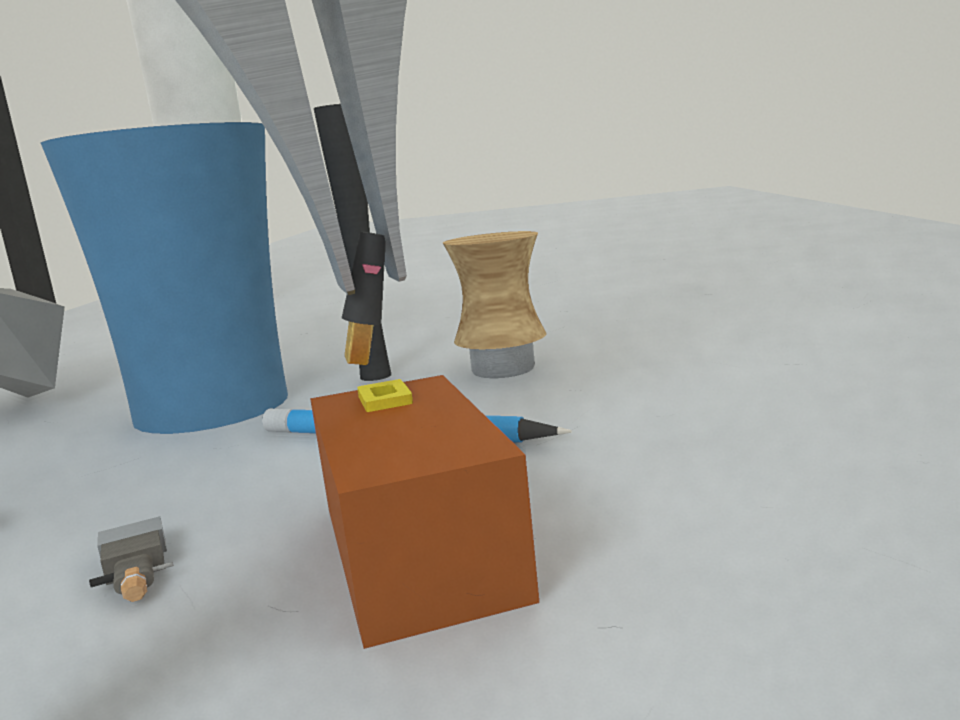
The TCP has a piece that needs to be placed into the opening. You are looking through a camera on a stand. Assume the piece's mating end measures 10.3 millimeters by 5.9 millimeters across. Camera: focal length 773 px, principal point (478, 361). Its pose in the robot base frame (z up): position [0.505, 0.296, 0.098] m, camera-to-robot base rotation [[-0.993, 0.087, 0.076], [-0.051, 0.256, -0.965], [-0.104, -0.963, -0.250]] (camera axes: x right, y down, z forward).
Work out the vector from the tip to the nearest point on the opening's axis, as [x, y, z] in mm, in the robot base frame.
[-6.7, 0.6, 0.0]
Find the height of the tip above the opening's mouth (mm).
8.9
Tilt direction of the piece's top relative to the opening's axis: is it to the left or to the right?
right
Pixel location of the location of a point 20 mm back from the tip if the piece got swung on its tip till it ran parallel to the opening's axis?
(345, 290)
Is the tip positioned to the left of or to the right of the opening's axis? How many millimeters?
6.4 mm left
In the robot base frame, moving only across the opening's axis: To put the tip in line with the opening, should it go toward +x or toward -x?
-x
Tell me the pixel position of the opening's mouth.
(383, 390)
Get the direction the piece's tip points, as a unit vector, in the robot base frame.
[0.26, 0.08, -0.96]
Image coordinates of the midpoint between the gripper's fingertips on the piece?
(372, 284)
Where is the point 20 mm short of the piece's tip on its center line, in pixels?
(365, 290)
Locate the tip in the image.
(356, 360)
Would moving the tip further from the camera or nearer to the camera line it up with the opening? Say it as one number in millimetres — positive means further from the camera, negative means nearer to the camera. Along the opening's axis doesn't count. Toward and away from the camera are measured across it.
-2.1
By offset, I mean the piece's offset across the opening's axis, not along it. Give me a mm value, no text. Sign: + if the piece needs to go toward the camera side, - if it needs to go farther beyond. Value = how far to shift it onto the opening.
2.1
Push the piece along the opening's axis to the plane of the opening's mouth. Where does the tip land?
(360, 391)
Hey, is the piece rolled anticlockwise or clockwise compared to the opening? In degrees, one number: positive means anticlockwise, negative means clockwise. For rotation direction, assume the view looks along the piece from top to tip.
-2
